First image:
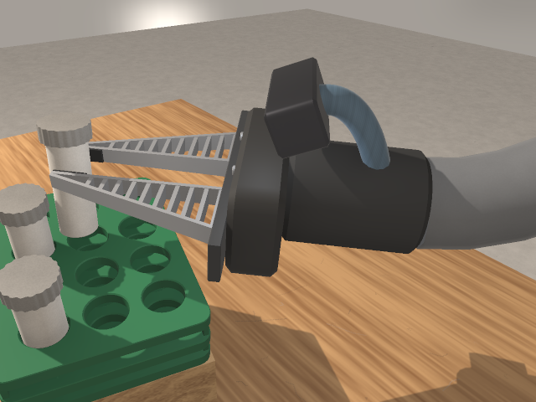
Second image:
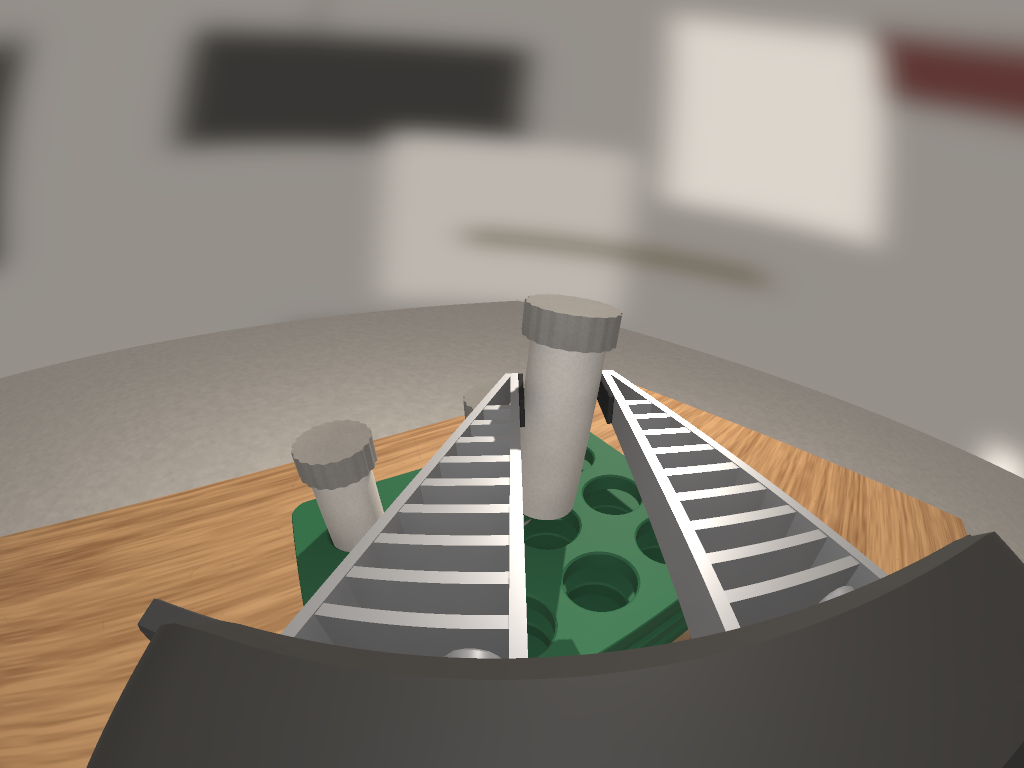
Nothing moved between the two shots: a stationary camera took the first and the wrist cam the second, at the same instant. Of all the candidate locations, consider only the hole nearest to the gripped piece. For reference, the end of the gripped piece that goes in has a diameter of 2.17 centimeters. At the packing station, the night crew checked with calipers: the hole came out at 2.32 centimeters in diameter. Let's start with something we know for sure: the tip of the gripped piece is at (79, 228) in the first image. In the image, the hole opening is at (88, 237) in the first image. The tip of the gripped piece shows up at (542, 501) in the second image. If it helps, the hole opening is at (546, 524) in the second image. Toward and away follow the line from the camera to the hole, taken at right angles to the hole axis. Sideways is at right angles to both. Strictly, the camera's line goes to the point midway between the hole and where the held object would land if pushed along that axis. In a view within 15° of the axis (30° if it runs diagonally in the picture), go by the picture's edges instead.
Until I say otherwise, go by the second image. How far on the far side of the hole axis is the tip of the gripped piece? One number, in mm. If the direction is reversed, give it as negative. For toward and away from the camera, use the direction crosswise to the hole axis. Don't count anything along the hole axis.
3

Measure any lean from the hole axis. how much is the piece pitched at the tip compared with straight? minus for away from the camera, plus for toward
+2°

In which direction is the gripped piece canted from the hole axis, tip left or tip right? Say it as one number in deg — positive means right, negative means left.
-7
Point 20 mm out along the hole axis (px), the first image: (83, 211)
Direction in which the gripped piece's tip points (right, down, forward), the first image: [-0.07, 0.86, 0.50]
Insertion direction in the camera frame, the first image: [-0.08, 0.79, 0.61]
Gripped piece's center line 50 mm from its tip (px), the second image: (564, 365)
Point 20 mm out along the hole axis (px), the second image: (547, 479)
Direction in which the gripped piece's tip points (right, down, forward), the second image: [-0.10, 0.91, 0.39]
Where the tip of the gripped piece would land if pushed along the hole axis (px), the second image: (541, 517)
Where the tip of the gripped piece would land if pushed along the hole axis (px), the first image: (81, 238)
